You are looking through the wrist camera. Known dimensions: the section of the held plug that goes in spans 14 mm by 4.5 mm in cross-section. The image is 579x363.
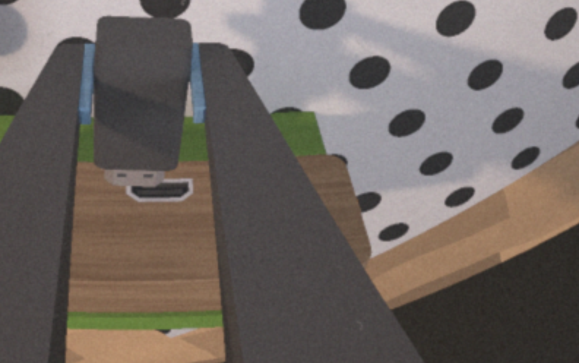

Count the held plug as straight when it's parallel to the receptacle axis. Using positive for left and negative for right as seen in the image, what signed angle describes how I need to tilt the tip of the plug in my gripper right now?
-3°
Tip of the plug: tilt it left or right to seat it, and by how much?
Right by 3°
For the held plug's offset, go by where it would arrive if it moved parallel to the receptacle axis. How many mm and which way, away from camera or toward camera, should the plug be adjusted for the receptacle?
3 mm away from the camera.
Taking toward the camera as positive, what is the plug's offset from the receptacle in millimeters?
3 mm
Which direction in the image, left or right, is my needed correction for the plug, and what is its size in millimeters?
Right, 6 mm
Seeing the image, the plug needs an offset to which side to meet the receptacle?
The right
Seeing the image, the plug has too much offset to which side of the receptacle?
The left
